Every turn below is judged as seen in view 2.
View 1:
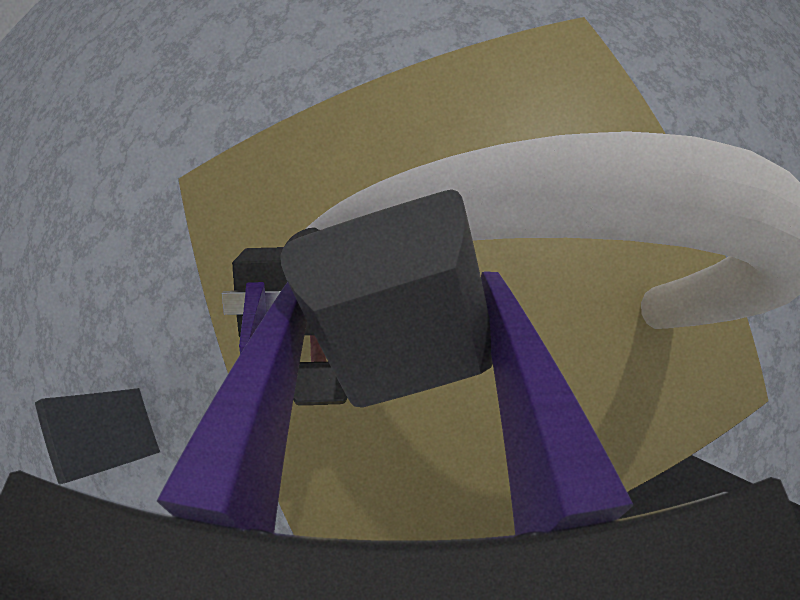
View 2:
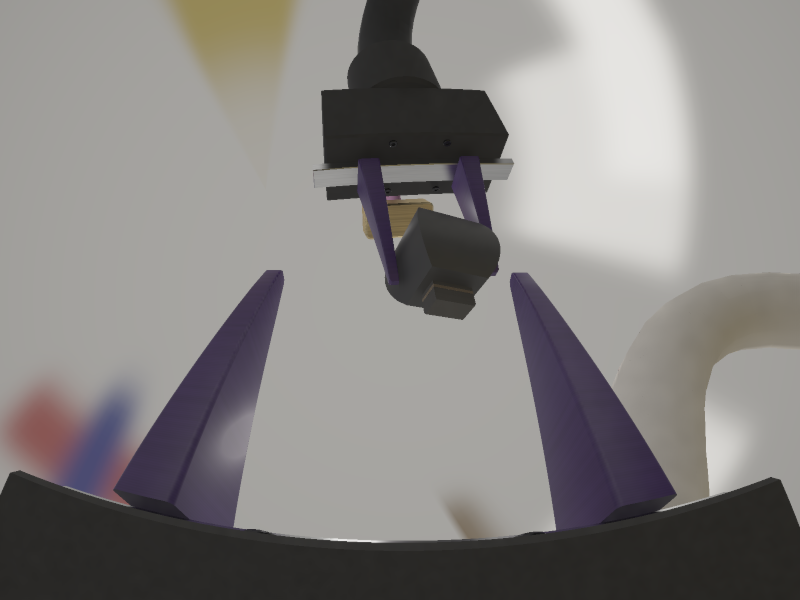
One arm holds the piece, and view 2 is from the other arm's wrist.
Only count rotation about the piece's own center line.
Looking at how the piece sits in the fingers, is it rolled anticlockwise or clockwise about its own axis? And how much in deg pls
Clockwise, 17°
